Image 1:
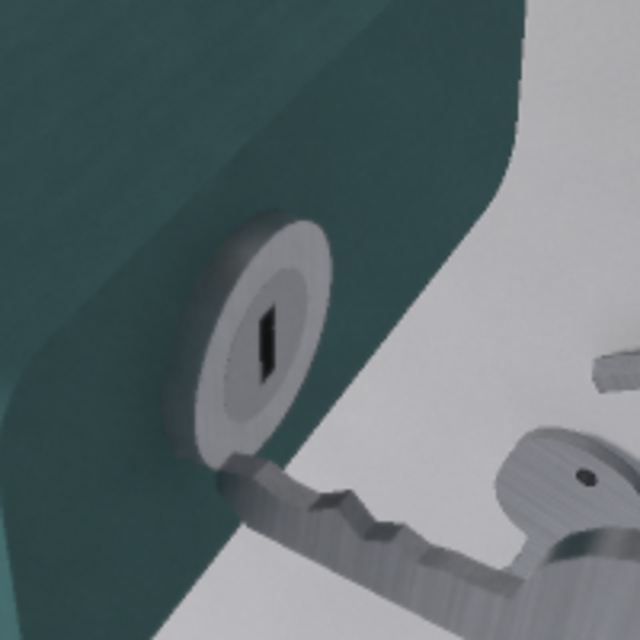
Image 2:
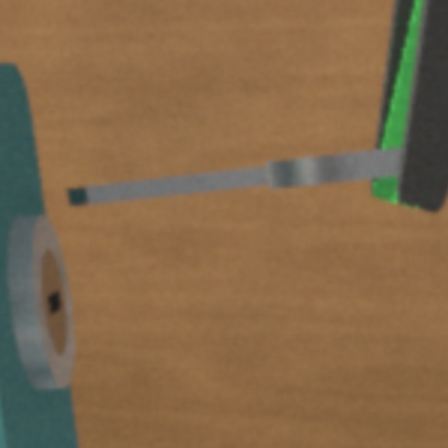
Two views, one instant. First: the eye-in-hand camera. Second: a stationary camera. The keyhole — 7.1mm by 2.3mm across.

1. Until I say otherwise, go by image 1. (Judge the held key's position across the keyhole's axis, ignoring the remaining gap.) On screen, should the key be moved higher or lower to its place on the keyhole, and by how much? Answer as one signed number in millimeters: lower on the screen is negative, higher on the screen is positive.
+10 mm

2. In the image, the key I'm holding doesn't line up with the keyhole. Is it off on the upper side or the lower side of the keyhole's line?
lower

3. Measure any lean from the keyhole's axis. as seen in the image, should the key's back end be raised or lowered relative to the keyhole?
it should be raised.

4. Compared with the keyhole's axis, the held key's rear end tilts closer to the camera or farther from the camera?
farther

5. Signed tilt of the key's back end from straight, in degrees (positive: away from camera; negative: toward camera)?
+2°

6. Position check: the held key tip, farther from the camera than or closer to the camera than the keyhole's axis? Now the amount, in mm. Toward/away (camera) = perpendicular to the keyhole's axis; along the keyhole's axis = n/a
7 mm closer
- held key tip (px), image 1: [224, 469]
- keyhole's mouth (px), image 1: [266, 344]
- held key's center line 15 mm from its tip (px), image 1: [400, 559]
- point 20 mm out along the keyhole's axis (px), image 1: [496, 425]
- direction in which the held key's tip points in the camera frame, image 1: [-0.90, -0.40, 0.18]
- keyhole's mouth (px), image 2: [54, 302]
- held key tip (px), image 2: [70, 197]
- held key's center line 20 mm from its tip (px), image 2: [237, 178]
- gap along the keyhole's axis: 4 mm
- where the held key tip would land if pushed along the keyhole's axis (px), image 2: [38, 198]
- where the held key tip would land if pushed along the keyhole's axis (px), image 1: [180, 453]
